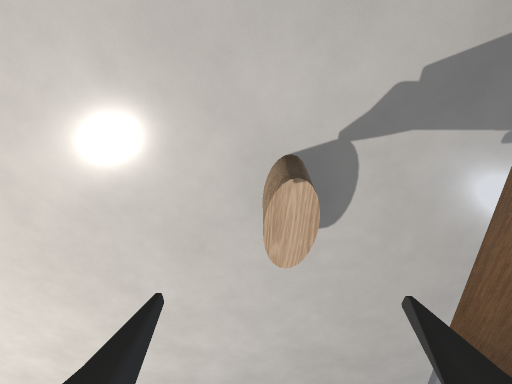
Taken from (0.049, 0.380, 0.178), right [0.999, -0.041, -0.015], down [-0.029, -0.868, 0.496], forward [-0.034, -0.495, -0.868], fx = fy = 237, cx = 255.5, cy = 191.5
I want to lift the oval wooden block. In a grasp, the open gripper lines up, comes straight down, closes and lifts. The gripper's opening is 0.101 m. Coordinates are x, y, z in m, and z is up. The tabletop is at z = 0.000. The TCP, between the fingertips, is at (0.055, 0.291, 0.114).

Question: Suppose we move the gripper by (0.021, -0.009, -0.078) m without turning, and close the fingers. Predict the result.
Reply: It's held firmly, and lifts cleanly.

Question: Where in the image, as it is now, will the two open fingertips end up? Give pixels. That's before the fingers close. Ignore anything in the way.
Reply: (232, 209) and (372, 210)
